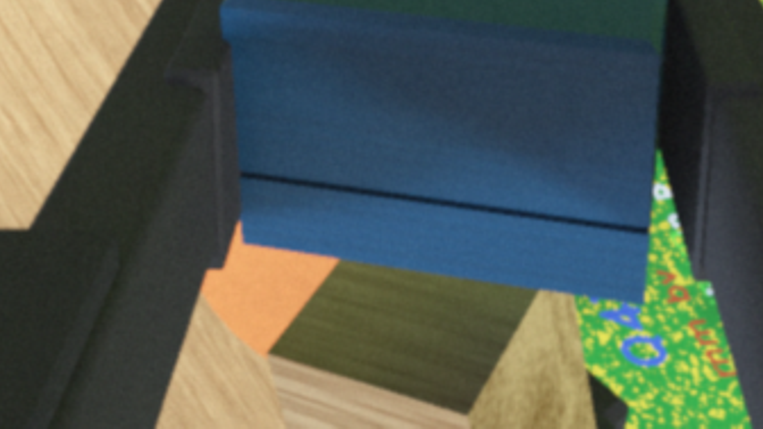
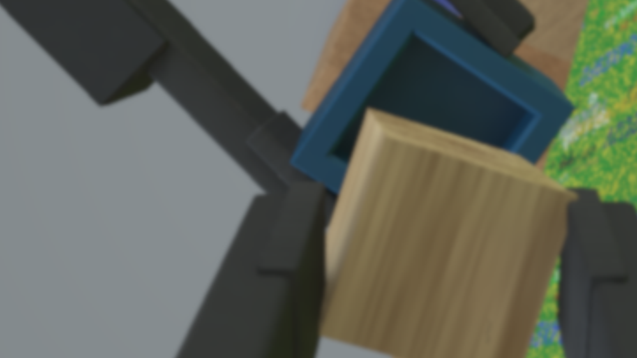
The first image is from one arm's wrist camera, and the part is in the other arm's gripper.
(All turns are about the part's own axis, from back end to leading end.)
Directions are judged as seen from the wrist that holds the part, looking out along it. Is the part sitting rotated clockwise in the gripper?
Yes
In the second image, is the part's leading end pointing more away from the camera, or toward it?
Away
